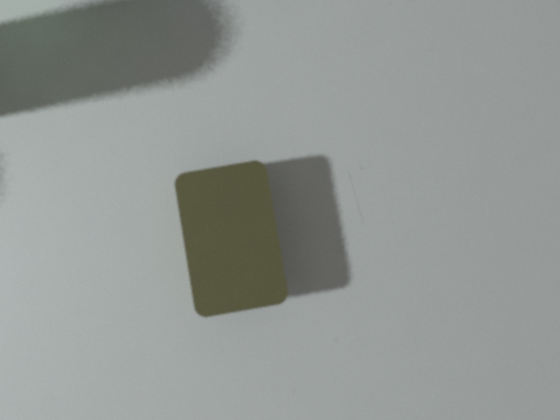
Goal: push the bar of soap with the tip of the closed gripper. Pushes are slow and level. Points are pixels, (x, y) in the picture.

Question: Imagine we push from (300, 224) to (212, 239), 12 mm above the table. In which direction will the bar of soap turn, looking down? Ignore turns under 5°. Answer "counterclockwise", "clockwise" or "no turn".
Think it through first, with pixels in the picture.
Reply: In the picture, it goes mostly left.
The center of mass is at (232, 236).
The push's line passes through the center of mass.
Pushing left, through the center of mass, slides it with almost no turn.
Answer: no turn
